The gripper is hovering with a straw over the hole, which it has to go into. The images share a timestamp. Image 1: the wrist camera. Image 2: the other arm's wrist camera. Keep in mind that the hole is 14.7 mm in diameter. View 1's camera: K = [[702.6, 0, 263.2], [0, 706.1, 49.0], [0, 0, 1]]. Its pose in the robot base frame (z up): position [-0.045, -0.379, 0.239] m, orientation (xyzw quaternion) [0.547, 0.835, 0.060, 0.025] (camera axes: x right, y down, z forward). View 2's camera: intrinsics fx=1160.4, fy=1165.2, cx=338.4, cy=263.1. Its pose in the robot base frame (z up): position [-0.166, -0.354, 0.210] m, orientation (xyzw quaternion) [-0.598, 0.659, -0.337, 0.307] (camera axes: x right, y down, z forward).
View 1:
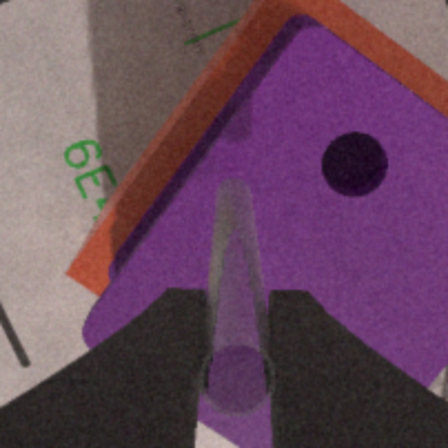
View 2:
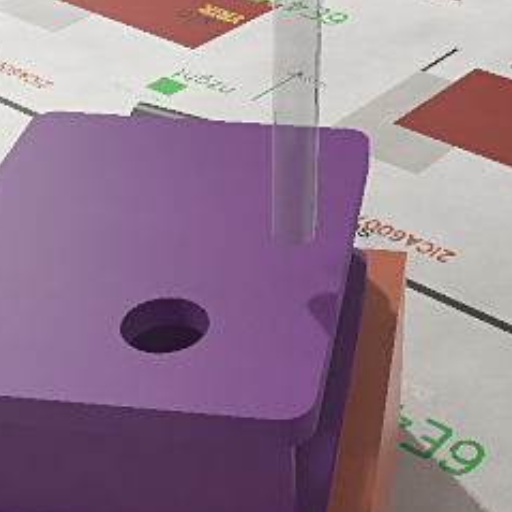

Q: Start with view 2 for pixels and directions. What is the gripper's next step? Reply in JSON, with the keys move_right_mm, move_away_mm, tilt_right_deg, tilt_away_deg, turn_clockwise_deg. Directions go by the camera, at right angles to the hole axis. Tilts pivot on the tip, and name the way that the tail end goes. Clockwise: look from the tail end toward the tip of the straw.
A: {"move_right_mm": -22.8, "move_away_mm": -14.0, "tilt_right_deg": -1, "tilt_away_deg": 7, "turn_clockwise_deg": 0}
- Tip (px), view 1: (233, 195)
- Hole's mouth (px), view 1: (354, 164)
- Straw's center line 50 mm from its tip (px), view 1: (235, 272)
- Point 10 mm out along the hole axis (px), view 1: (362, 178)
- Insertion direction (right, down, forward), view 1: [-0.02, -0.13, 0.99]
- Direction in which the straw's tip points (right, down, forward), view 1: [-0.05, -0.01, 1.00]
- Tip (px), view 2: (294, 232)
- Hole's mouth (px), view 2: (164, 324)
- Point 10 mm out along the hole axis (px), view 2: (159, 275)
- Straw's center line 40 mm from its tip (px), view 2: (297, 30)
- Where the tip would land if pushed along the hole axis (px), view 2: (295, 265)
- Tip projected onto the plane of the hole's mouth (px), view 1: (234, 184)

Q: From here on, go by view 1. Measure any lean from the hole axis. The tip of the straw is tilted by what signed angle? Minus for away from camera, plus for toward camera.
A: -7°

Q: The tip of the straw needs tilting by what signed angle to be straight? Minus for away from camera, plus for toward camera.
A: +7°

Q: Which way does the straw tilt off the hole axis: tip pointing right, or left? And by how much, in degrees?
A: Left, 3°

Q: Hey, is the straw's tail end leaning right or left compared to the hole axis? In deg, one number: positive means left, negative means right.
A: -3
